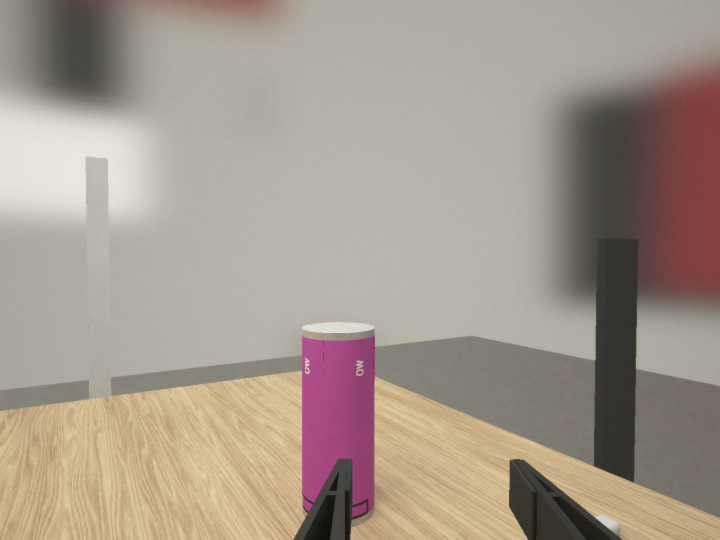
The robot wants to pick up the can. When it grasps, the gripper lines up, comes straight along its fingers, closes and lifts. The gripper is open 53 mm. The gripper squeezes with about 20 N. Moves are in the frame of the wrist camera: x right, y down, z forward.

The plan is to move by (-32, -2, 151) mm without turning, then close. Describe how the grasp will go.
The fingers miss it, and close on air.
